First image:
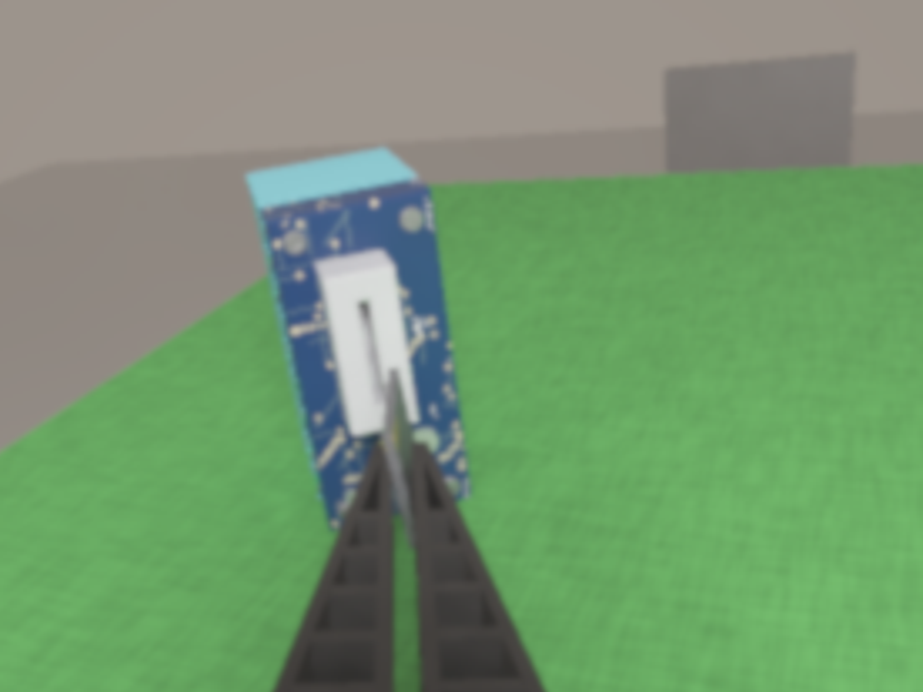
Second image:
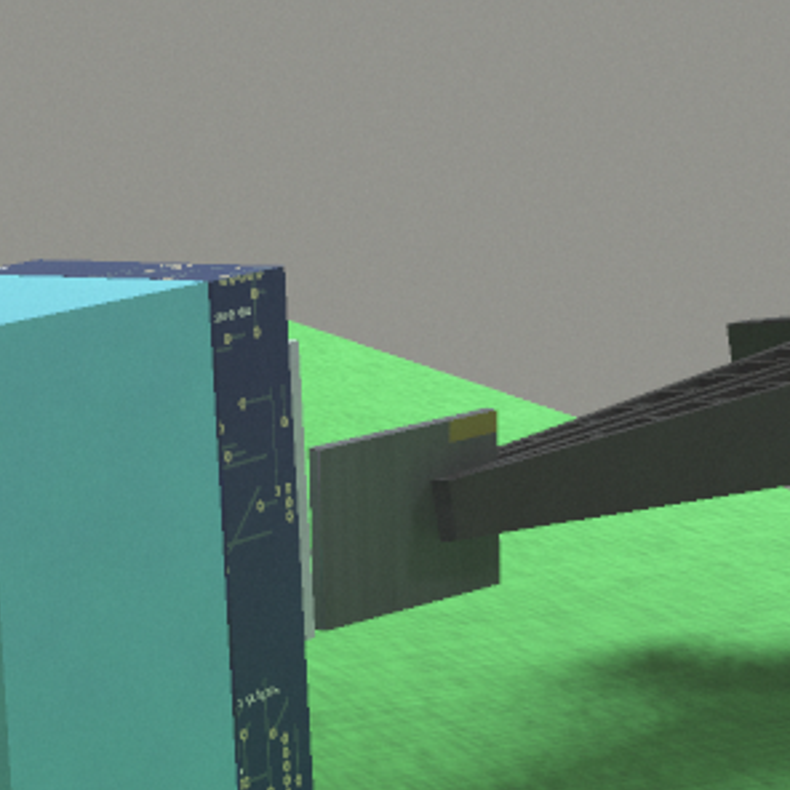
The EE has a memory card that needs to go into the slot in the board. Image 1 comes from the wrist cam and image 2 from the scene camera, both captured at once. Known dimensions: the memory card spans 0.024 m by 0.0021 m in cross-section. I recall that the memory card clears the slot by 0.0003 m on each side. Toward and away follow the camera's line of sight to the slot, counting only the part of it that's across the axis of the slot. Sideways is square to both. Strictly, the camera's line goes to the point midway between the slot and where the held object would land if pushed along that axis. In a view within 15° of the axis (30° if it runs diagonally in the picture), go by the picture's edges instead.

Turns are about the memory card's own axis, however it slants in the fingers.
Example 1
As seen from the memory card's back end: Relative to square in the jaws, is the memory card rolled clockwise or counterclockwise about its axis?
counterclockwise
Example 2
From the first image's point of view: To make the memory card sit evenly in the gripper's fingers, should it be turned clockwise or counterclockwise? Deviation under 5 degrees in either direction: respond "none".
clockwise
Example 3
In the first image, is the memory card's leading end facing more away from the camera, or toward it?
away
